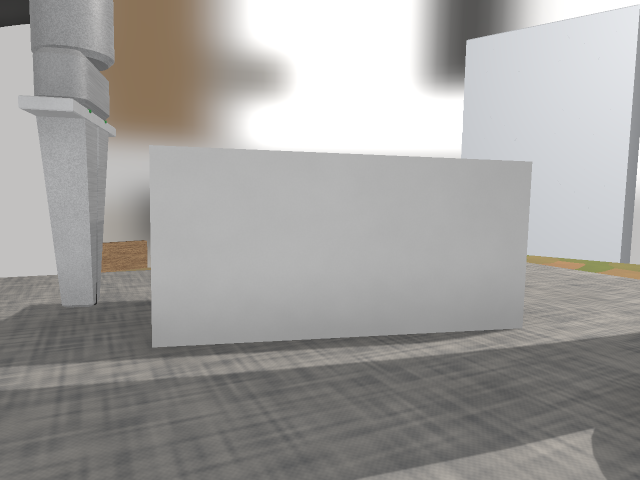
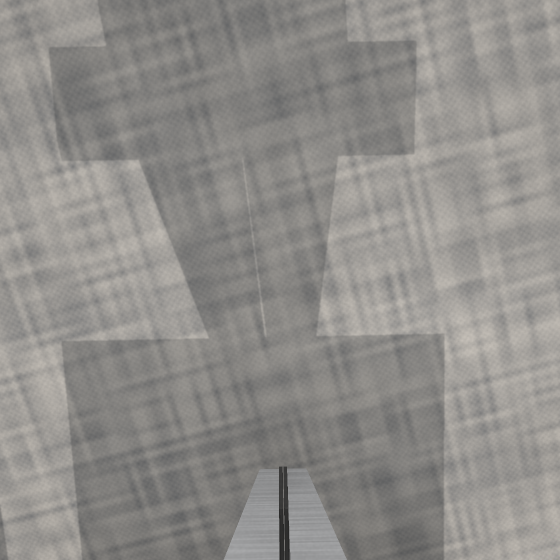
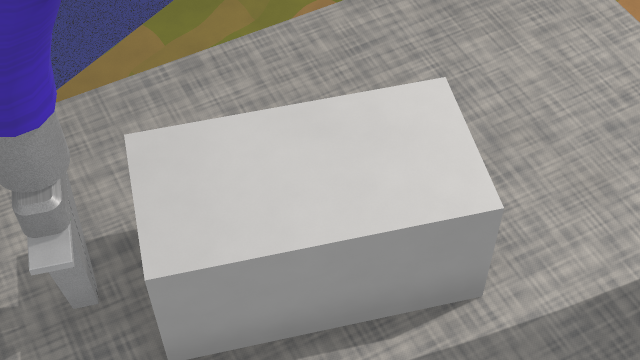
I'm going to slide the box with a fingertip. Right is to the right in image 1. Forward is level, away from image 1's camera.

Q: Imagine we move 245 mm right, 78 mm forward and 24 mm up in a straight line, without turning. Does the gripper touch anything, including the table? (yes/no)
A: yes
